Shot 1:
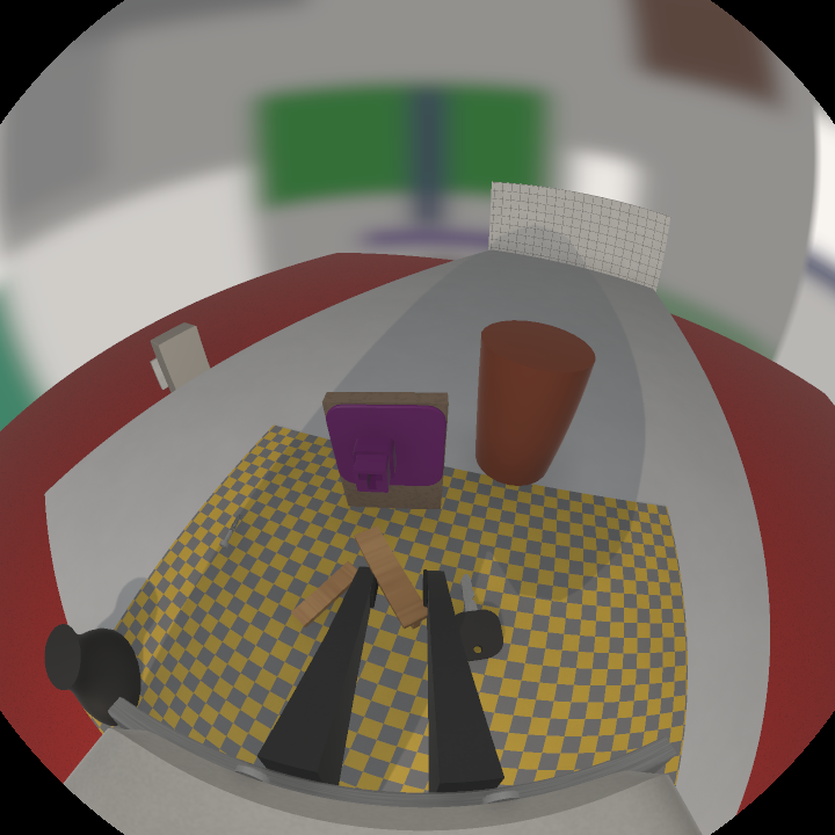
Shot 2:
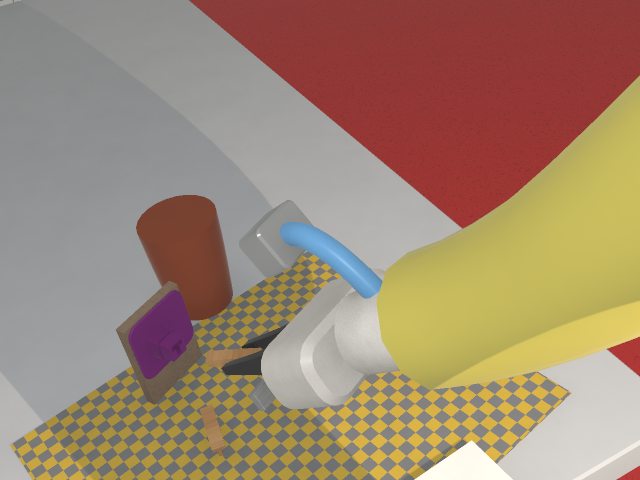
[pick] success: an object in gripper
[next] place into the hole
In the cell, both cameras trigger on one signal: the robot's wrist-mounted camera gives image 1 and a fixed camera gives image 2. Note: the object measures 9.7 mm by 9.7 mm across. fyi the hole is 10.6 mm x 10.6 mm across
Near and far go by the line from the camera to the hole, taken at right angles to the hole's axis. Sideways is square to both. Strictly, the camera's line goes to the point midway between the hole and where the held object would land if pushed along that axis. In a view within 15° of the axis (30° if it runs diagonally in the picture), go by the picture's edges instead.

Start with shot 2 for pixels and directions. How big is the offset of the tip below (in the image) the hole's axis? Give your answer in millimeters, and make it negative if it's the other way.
-0.8

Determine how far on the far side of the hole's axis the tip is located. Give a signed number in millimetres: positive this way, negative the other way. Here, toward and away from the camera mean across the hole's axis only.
1.7

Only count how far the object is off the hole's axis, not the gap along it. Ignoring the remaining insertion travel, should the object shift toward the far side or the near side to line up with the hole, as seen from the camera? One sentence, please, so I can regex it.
It should shift toward the near side.

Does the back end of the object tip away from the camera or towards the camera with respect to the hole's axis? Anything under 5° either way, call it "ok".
Away

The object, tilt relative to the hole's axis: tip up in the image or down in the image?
Down

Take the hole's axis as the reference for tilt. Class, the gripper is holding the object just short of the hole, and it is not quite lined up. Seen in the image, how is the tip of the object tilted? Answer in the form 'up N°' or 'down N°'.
down 26°

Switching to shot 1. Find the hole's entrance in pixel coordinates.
(371, 482)

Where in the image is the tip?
(366, 536)

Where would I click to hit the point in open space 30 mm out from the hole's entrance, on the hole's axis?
(361, 541)

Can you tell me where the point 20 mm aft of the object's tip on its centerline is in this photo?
(389, 578)

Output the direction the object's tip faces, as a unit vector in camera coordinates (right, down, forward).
[-0.49, -0.54, 0.69]

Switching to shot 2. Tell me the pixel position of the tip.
(207, 360)

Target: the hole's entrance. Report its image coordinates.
(177, 348)

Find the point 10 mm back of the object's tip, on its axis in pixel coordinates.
(221, 359)

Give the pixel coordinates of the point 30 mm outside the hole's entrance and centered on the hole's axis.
(209, 362)

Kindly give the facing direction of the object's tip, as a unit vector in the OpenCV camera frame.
[-0.99, 0.08, 0.13]

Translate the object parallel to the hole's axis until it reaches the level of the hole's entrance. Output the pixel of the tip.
(179, 348)

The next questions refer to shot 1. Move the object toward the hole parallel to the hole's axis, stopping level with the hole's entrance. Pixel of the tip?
(375, 483)

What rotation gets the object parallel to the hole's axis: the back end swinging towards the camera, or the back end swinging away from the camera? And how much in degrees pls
7° away
